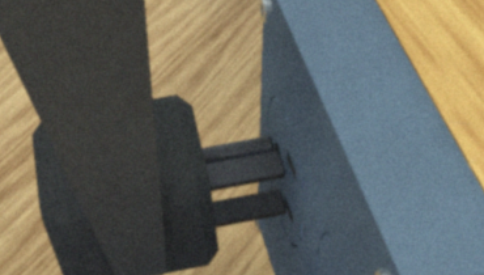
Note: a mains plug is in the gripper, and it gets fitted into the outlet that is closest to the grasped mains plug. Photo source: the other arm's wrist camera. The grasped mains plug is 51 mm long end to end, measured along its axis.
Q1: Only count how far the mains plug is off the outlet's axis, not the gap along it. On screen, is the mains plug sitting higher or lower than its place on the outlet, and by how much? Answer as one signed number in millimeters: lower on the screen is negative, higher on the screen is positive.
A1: +1.6 mm
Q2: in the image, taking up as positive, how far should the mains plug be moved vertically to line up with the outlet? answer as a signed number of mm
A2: -1.6 mm
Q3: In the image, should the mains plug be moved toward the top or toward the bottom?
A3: Bottom
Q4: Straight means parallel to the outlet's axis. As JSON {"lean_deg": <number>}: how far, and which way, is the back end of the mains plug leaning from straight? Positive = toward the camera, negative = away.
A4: {"lean_deg": -5.1}
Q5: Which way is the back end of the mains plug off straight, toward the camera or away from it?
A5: Away from the camera, by 5.1°.
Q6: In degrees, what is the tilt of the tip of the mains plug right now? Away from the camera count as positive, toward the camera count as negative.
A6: -5.1°
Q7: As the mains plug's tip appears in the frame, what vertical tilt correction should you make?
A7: Tip tilted down
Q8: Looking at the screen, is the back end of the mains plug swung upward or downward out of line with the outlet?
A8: downward
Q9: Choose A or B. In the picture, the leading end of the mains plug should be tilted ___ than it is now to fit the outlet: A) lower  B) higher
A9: A
